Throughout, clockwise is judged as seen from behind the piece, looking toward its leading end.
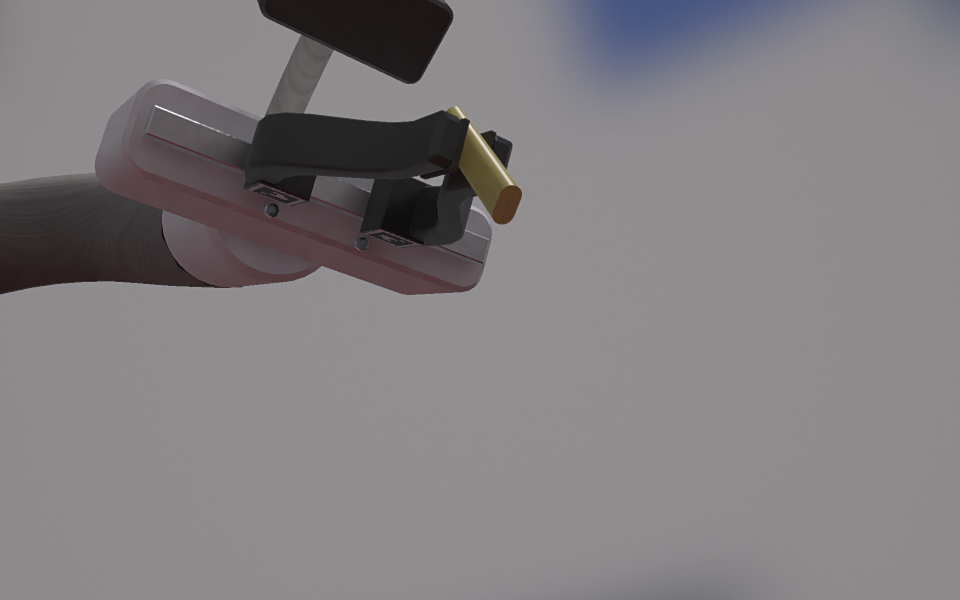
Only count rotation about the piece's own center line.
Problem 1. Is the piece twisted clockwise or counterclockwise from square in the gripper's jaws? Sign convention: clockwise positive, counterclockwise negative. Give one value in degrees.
10
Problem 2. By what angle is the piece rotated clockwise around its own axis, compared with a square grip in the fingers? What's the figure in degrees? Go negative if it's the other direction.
10
